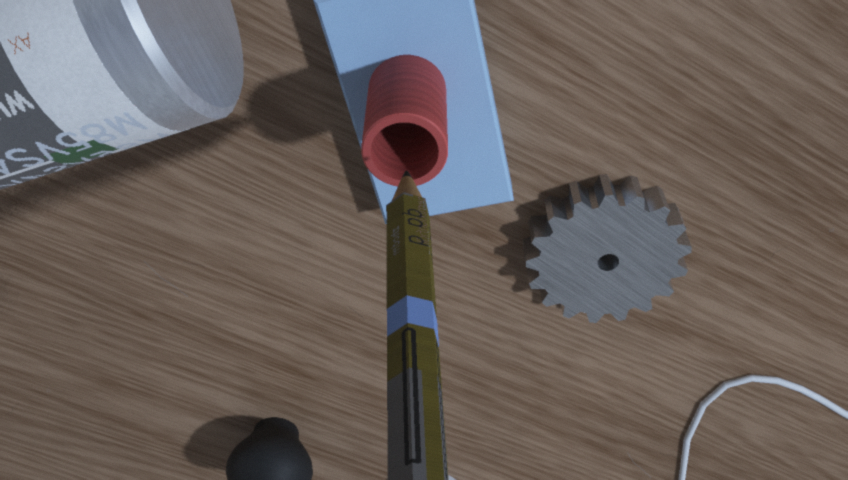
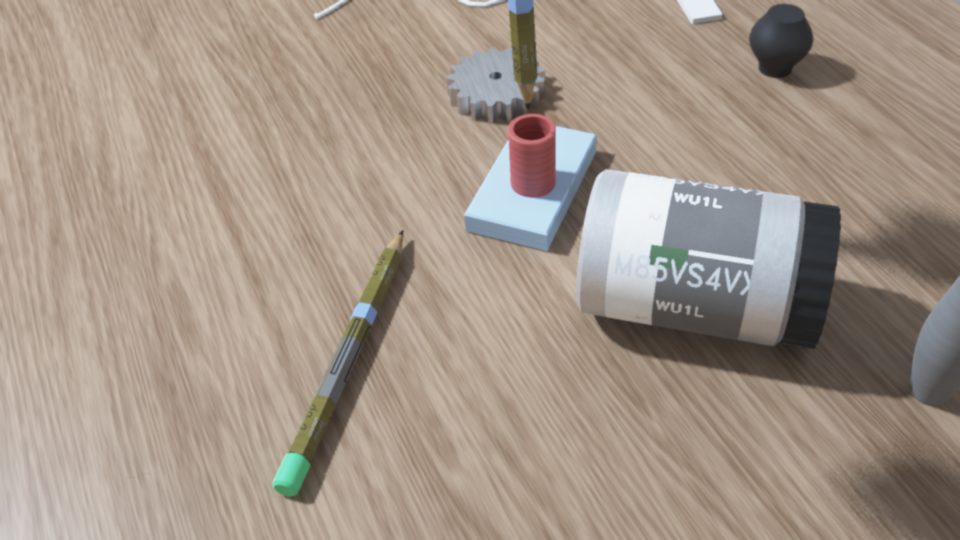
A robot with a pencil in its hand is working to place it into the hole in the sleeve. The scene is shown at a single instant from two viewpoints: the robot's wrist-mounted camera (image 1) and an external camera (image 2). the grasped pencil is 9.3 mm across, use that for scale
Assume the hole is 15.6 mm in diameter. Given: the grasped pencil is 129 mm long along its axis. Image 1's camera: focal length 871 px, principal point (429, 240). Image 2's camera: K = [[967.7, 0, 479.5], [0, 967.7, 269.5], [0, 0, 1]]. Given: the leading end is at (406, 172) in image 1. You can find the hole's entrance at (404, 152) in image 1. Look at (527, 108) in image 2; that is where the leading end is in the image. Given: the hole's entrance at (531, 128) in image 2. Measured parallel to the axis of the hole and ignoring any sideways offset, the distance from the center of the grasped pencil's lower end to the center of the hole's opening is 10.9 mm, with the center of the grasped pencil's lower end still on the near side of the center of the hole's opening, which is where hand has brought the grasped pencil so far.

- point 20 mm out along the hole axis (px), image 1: (402, 202)
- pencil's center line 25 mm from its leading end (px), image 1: (409, 242)
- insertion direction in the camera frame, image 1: [0.00, -0.61, 0.79]
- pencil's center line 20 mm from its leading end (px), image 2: (525, 66)
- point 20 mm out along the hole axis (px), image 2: (531, 88)
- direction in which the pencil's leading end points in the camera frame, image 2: [0.09, 0.70, 0.71]
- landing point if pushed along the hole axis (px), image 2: (528, 129)
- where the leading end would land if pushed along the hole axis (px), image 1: (407, 146)
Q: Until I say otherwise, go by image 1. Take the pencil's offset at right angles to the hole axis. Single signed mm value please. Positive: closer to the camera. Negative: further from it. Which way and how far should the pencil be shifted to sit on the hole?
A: -2
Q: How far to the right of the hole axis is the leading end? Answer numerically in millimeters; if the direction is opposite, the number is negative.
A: 1
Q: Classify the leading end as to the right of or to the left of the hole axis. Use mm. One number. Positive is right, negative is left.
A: 1
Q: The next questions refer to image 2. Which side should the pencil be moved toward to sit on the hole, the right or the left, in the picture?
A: right
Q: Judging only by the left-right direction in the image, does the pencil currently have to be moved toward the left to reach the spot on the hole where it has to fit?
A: No
